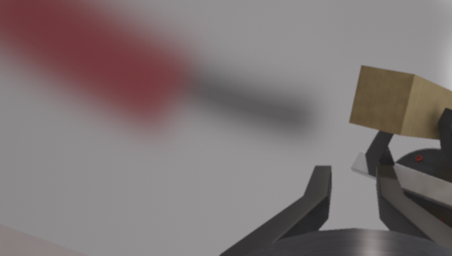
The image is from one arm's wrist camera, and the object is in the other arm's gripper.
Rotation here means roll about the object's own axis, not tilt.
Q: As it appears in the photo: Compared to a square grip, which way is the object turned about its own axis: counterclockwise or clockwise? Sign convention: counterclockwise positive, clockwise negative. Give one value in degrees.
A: 4
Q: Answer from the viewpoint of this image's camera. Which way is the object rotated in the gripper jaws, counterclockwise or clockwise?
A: counterclockwise
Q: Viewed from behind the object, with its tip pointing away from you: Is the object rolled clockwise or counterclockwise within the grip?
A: clockwise
